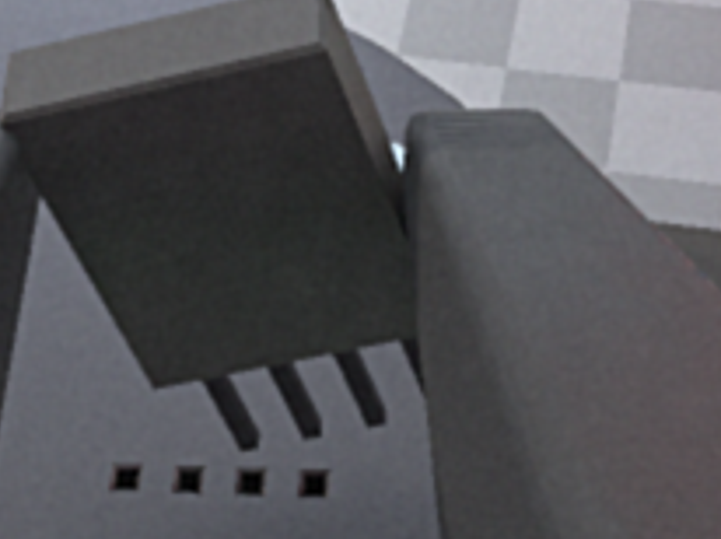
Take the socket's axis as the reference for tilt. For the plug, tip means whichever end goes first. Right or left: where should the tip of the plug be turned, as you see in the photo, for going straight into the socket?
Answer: left

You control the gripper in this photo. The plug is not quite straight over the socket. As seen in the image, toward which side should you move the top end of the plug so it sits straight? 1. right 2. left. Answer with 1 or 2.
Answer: 1

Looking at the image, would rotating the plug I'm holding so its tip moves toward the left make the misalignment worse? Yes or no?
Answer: No

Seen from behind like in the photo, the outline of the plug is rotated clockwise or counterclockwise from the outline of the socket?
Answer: counterclockwise

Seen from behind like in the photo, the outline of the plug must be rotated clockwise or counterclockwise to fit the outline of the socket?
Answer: clockwise

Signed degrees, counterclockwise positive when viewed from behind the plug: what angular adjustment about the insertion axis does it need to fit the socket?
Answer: -6

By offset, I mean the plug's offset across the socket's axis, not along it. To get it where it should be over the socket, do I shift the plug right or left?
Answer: left

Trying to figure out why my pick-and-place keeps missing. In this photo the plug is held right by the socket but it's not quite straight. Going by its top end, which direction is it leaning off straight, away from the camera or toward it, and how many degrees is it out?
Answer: Away from the camera, 6°

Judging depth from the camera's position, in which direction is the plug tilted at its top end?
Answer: Away from the camera's position

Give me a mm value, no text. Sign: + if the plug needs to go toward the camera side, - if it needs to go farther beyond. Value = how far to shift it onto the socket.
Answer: -1

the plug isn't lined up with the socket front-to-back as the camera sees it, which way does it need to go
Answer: back, away from the camera
